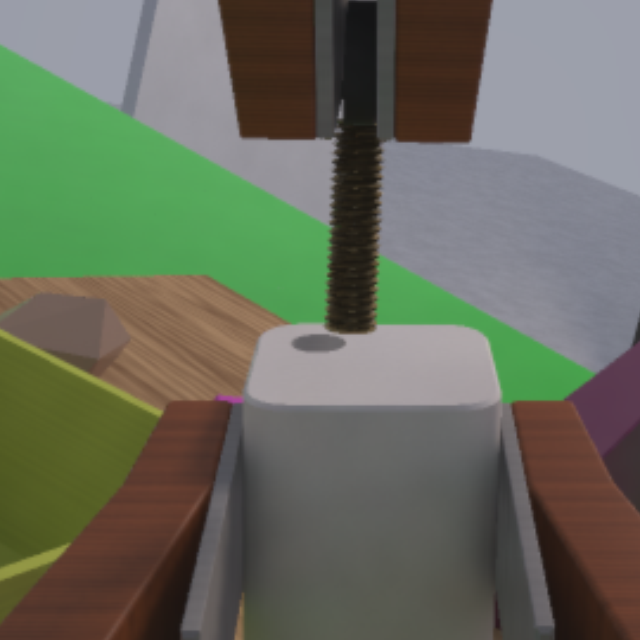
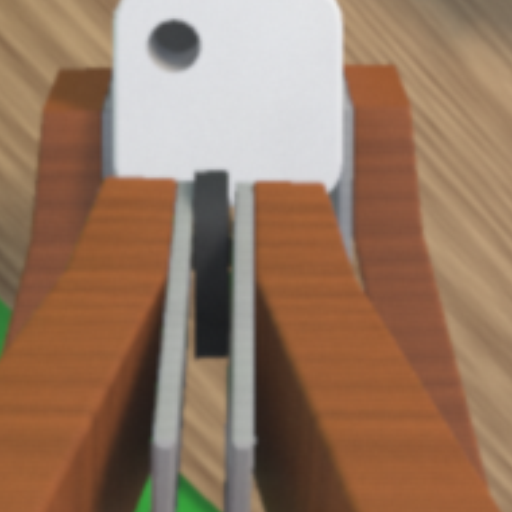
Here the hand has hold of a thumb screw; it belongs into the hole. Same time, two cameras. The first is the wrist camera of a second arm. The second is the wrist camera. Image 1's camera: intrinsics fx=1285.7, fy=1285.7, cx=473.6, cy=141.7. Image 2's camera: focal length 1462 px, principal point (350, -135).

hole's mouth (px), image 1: (318, 343)
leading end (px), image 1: (350, 329)
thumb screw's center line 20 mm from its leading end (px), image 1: (358, 148)
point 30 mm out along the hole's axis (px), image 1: (320, 108)
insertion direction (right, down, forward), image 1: [-0.03, 0.98, 0.17]
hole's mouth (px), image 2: (173, 46)
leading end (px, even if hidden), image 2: (207, 214)
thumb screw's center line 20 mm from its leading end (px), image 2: (209, 245)
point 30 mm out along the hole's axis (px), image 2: (162, 90)
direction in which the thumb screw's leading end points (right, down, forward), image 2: [-0.11, 0.07, 0.99]
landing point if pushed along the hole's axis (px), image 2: (208, 196)
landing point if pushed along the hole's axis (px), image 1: (349, 401)
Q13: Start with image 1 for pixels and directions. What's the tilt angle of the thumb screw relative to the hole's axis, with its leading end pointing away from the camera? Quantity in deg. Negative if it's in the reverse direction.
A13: -5.8
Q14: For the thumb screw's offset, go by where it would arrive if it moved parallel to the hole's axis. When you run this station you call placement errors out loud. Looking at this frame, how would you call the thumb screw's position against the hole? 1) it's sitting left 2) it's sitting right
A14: 2
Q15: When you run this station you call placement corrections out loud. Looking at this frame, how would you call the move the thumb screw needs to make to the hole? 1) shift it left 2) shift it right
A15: 1
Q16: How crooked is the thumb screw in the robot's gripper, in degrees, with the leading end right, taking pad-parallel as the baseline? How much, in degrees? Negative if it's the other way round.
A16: -1.6
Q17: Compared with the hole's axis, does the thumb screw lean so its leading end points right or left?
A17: left
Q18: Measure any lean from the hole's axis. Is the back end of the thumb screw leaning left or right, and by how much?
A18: Right, 2.0°
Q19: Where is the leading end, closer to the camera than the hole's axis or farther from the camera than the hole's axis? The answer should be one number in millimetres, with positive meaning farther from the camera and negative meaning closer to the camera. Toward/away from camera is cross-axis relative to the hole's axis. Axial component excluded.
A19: -20
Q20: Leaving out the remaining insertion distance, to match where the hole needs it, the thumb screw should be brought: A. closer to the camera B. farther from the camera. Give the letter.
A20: B
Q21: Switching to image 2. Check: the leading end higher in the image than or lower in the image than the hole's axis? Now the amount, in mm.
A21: 20 mm lower
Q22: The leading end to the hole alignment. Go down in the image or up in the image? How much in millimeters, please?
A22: 20 mm up
